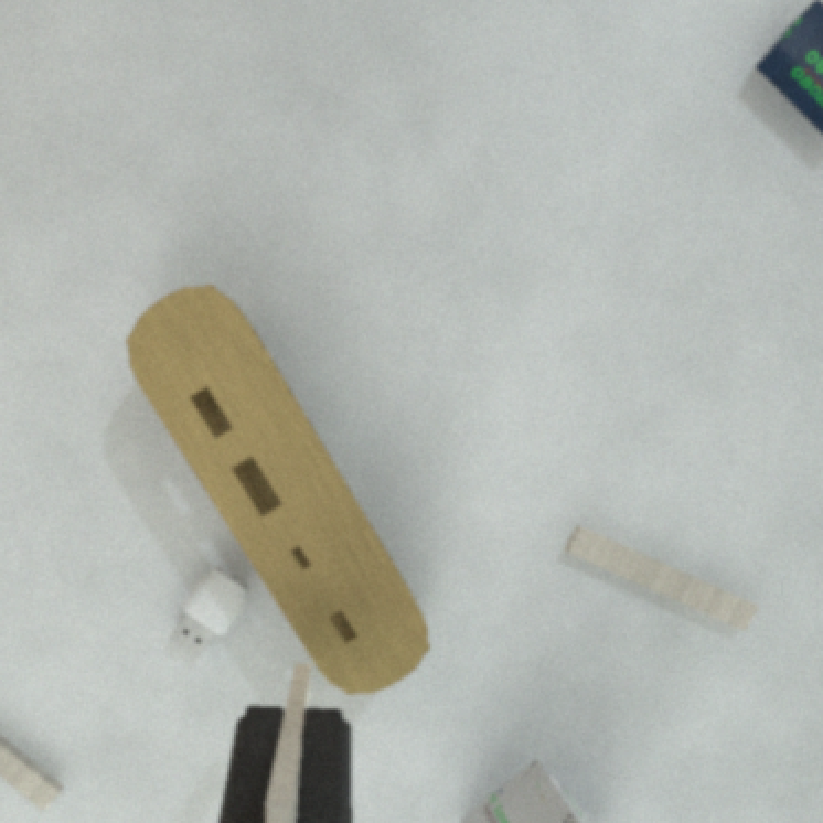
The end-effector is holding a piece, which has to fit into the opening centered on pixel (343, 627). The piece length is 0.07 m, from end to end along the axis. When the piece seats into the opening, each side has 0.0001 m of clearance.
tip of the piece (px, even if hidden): (302, 680)
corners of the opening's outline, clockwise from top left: (329, 616), (341, 609), (358, 637), (345, 644)
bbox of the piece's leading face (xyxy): [296, 664, 308, 696]
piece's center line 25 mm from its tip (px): (296, 718)
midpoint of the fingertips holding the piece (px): (294, 725)
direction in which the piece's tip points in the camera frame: [0.01, -0.13, 0.99]
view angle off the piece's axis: 20.2°
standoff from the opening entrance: 25.0 mm
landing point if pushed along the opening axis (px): (307, 651)
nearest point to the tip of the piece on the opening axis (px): (344, 653)
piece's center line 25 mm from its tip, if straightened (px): (295, 720)
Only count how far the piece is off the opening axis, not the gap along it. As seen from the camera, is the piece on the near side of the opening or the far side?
far
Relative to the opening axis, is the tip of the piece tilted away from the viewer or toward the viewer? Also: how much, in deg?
1.0° away
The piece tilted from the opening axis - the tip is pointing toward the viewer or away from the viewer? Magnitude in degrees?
1.0° away
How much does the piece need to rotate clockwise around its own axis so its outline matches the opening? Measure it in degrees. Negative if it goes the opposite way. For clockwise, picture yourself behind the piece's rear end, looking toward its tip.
-33.2
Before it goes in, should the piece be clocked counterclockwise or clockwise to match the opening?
counterclockwise
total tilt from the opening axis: 1.1°
